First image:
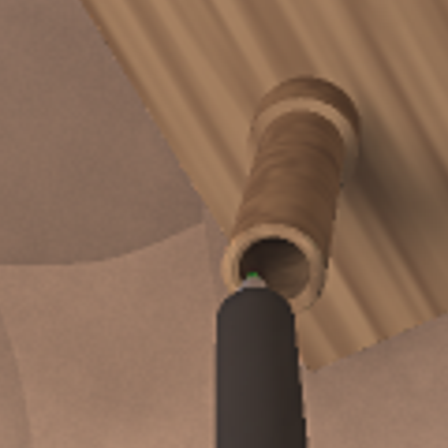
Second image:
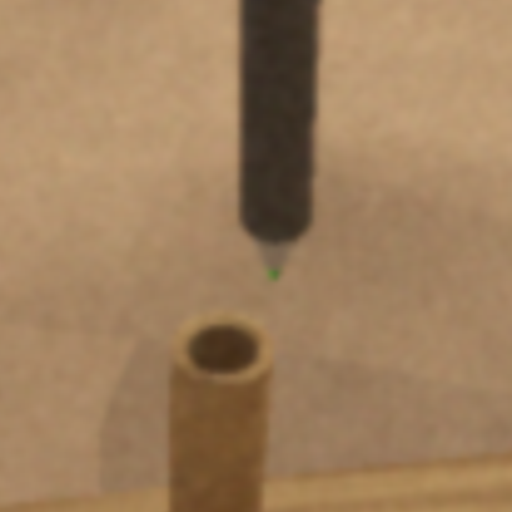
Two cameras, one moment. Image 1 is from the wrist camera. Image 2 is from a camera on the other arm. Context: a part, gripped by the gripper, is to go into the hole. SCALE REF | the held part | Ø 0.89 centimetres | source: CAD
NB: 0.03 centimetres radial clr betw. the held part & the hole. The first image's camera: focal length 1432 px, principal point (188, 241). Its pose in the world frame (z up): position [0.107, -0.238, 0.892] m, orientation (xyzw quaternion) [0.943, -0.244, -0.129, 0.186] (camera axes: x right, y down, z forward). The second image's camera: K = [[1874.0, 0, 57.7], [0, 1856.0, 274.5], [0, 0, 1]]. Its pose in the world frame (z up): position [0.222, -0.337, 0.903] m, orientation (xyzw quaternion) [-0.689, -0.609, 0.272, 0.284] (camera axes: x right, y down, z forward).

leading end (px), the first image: (252, 276)
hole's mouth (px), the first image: (273, 273)
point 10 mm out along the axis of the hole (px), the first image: (265, 308)
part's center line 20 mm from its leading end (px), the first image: (257, 356)
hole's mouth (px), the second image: (222, 345)
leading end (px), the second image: (274, 277)
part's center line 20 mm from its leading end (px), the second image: (276, 173)
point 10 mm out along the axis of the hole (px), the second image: (225, 291)
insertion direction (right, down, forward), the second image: [0.03, 0.72, 0.69]
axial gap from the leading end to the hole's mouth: 13.6 mm
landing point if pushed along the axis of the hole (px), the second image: (269, 351)
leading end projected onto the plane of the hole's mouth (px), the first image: (264, 230)
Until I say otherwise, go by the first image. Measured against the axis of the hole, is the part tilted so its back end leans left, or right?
right
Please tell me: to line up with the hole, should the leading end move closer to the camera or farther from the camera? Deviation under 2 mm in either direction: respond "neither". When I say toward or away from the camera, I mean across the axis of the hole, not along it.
farther
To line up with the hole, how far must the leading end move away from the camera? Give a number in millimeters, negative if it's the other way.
5.7
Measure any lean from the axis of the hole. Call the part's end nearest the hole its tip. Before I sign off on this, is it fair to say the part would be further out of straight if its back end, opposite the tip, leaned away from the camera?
No
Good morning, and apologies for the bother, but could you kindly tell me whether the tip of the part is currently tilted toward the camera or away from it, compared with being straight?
Away
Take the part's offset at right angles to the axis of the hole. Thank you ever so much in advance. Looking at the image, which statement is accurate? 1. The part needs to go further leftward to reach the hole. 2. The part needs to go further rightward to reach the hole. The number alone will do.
2
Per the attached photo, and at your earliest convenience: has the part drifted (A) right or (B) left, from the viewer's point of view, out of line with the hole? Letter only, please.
B
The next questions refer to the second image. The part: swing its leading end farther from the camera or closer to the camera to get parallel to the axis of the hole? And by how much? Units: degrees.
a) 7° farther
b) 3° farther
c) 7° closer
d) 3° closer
c
